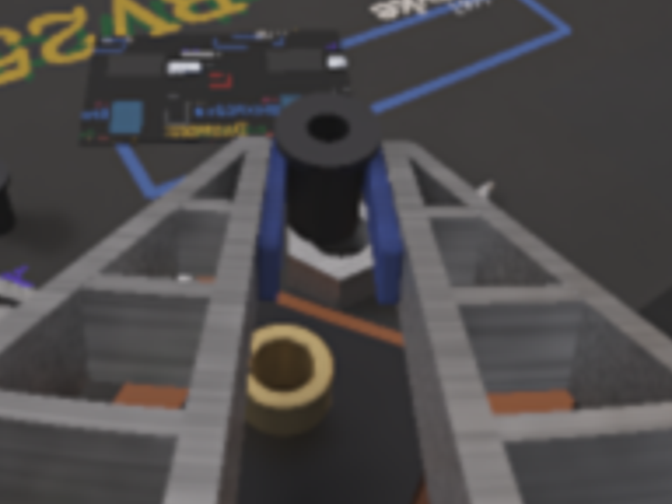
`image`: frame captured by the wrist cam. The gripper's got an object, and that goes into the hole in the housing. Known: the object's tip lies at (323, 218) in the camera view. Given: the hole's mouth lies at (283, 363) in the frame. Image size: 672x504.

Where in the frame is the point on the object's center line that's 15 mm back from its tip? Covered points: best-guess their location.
(327, 147)
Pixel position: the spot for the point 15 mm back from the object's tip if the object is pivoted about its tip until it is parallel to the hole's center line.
(327, 147)
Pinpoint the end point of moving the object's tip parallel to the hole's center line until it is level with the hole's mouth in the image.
(317, 338)
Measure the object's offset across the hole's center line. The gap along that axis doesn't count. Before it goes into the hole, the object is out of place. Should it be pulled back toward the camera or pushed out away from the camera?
Pulled back
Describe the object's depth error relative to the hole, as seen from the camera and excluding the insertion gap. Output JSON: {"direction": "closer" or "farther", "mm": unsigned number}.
{"direction": "farther", "mm": 5.7}
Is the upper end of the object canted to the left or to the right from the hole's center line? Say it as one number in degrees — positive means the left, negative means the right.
0
